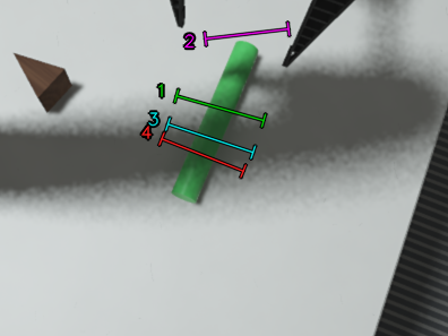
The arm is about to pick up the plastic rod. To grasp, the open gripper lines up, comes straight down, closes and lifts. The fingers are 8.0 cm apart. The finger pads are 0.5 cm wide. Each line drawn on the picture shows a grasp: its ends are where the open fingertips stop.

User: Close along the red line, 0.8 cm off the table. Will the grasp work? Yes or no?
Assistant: Yes
